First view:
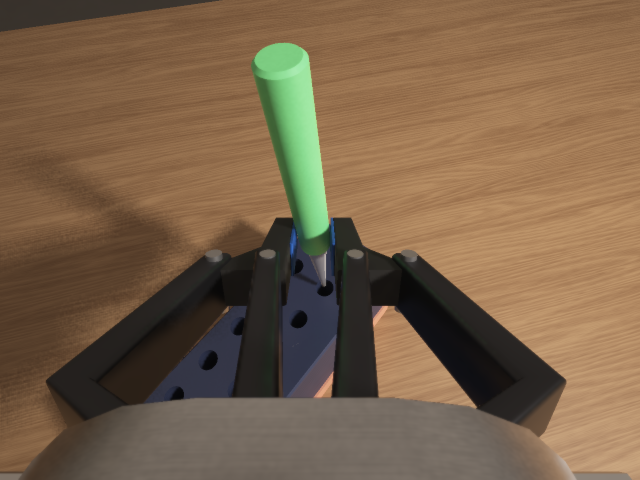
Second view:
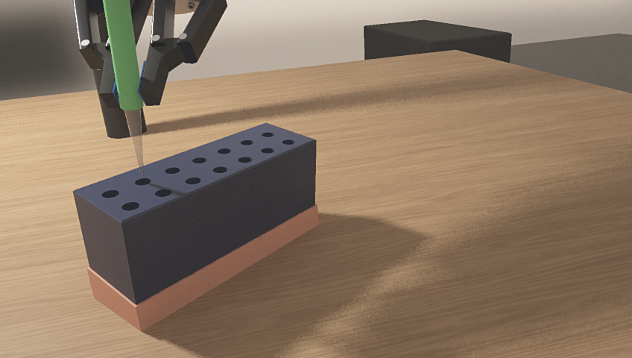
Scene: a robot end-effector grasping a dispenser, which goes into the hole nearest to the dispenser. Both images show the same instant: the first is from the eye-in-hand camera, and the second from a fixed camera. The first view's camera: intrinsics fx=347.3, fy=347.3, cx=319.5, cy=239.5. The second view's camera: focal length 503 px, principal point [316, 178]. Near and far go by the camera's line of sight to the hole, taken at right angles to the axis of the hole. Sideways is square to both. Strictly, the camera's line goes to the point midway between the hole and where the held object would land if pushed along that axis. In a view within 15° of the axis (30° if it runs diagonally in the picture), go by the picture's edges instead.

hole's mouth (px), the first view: [324, 287]
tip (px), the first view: [323, 285]
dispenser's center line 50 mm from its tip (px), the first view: [313, 230]
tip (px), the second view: [142, 176]
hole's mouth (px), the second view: [143, 181]
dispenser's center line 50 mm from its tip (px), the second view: [129, 91]
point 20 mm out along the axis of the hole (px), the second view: [138, 149]
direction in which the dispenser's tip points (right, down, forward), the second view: [-0.02, 0.90, 0.44]
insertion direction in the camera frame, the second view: [-0.02, 0.89, 0.45]
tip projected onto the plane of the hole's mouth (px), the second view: [143, 181]
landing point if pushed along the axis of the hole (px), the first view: [324, 287]
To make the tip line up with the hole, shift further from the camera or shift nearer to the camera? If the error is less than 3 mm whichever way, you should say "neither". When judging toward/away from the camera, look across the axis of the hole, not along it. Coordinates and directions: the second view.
neither
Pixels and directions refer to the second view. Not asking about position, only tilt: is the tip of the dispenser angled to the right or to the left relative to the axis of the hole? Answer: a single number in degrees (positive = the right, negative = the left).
-0.1
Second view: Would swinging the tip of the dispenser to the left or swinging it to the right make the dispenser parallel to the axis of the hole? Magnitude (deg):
right, 0.1°
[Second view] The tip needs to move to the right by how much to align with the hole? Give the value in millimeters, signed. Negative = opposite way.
-0.1
